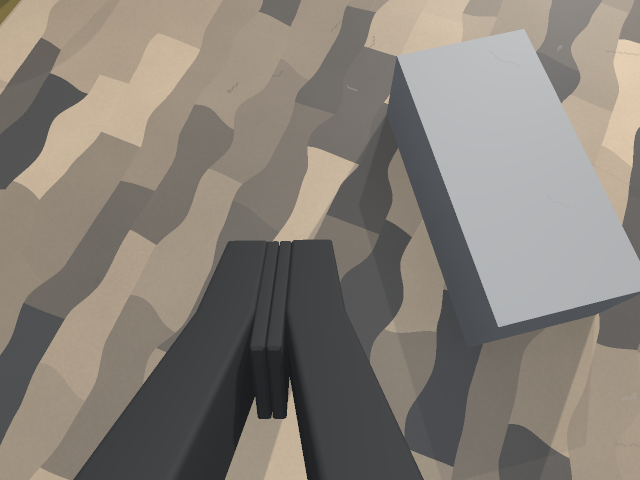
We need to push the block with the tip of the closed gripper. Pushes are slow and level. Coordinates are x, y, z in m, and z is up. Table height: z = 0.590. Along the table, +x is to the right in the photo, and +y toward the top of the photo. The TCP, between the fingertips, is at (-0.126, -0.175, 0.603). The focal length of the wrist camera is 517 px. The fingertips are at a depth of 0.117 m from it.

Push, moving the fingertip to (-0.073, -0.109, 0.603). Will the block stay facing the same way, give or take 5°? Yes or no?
No
